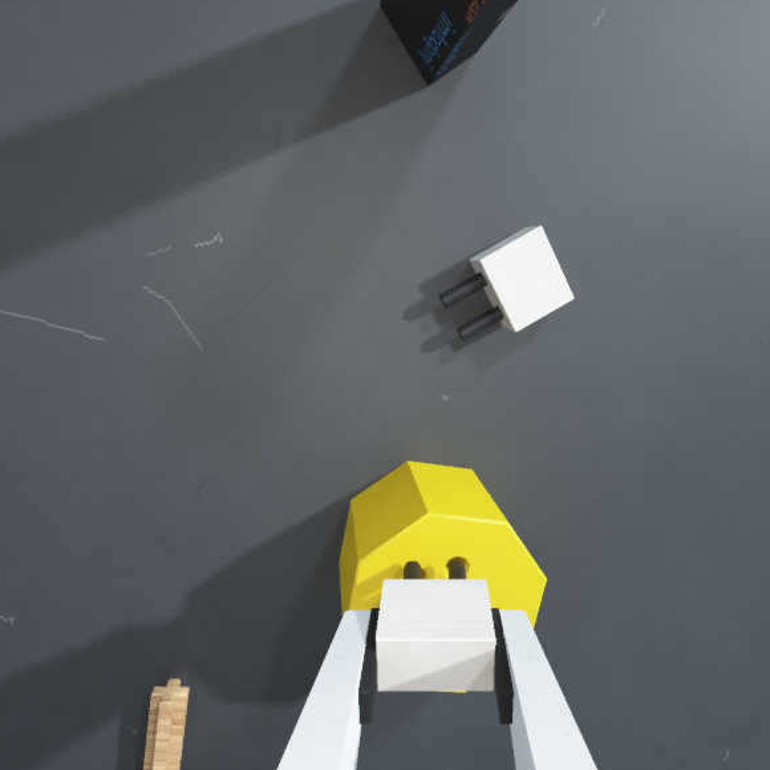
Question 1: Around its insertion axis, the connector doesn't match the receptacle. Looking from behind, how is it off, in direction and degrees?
Clockwise by 10°

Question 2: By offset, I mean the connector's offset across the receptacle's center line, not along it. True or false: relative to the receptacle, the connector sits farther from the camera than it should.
False

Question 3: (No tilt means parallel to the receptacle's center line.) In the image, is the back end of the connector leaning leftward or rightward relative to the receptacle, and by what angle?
Leftward, 11°

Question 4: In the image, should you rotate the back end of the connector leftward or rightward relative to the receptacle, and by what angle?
Rightward, 11°
